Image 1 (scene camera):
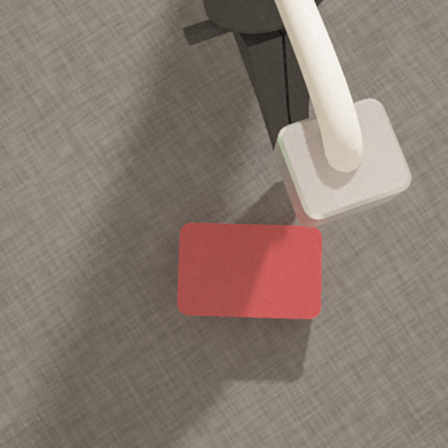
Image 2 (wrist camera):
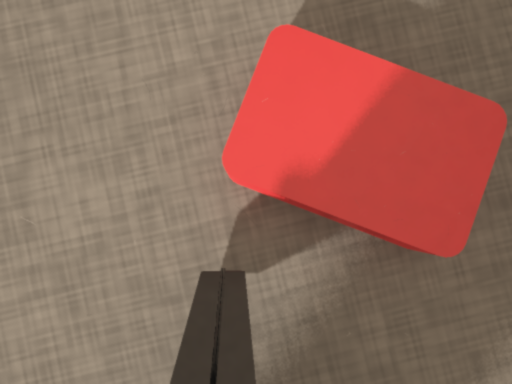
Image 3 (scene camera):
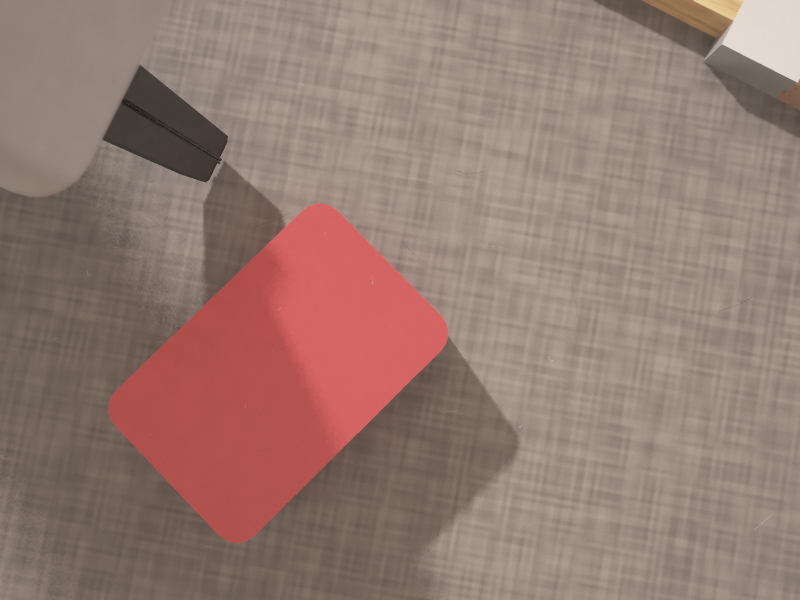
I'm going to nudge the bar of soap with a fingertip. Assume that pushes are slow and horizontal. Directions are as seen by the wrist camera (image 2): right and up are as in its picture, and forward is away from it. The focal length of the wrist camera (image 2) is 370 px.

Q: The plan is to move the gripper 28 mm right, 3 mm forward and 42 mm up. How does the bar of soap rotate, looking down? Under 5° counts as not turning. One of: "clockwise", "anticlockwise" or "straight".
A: clockwise

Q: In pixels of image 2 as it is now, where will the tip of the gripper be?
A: (297, 168)

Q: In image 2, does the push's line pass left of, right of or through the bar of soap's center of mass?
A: Left of it

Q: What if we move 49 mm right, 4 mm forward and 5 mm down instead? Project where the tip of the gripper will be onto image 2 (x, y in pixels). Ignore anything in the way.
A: (352, 291)

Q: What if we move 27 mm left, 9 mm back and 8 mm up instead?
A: (144, 266)

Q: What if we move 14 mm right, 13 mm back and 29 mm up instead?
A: (261, 205)

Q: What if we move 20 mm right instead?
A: (276, 281)

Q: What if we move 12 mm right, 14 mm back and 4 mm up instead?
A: (255, 278)

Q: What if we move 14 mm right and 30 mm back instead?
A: (264, 306)
